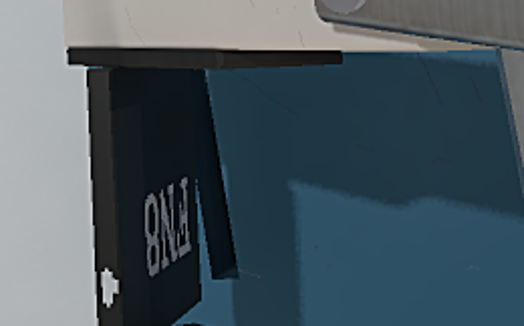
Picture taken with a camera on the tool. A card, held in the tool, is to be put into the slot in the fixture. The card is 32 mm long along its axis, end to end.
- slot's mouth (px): [206, 163]
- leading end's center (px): [185, 177]
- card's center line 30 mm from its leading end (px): [110, 212]
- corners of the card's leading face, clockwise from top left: [169, 57], [190, 56], [202, 299], [180, 298]
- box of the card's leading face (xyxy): [169, 56, 202, 299]
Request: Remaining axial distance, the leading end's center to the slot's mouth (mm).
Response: Can't tell exactly when looking along the axis: about 0 to 20 mm. A look from the side would help.
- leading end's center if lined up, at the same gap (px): [176, 177]
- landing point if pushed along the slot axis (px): [214, 163]
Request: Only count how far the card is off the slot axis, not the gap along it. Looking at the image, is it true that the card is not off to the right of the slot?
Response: No
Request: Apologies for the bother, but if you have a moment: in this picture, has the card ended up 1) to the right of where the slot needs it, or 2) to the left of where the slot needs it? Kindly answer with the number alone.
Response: 1
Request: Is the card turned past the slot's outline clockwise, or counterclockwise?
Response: clockwise
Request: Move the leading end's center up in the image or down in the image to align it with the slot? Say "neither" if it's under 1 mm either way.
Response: neither
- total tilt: 0°
